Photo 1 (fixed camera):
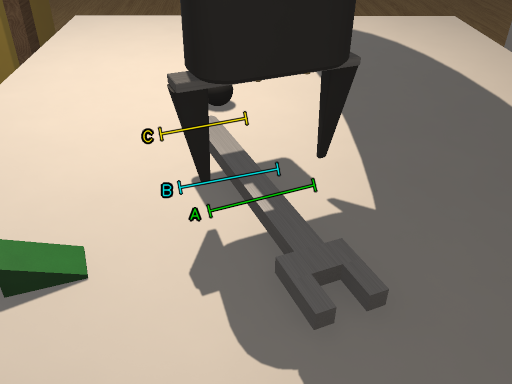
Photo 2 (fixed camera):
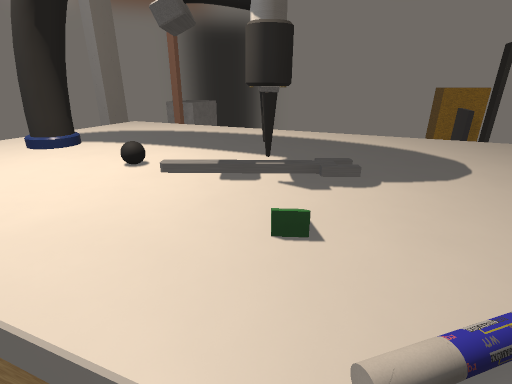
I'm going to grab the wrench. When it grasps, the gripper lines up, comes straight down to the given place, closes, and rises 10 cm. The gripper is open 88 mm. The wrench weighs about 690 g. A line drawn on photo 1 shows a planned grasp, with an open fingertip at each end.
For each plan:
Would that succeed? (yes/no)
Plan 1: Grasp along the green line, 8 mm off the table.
yes
